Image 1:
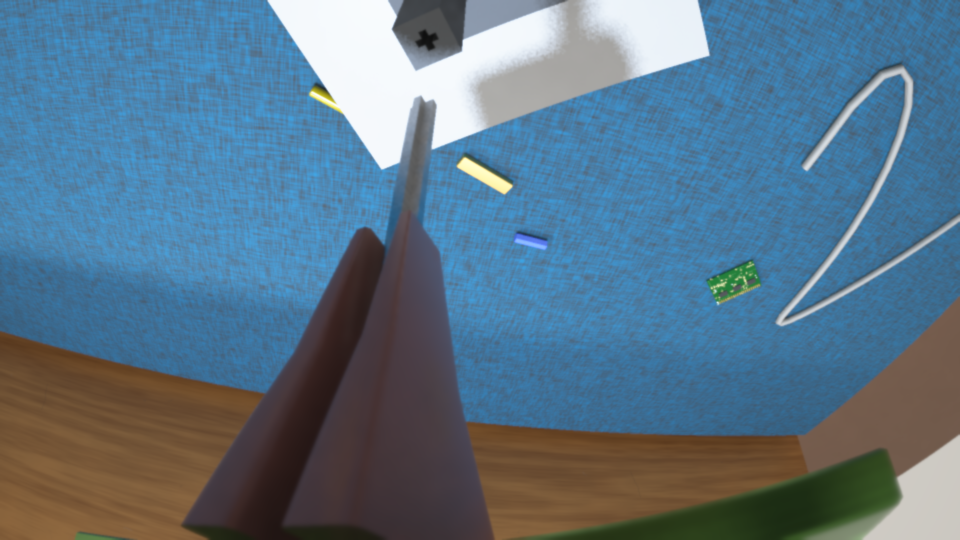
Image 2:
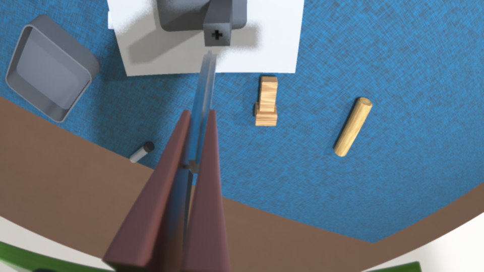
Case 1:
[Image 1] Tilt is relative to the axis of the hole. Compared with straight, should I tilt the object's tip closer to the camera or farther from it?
Farther from the camera.
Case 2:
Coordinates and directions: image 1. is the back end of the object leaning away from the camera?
yes
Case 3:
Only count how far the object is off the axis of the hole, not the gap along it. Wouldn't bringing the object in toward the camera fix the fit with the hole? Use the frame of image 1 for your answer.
Yes
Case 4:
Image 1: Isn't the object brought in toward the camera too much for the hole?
No
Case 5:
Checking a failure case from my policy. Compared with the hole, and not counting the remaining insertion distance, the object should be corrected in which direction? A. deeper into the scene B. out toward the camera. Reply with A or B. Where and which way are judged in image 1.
B
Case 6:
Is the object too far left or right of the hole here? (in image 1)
right
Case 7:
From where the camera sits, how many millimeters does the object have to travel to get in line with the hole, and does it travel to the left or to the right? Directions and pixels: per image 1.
3.3 mm, to the left
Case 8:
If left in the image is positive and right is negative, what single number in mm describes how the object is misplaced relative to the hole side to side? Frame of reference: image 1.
-3.3 mm
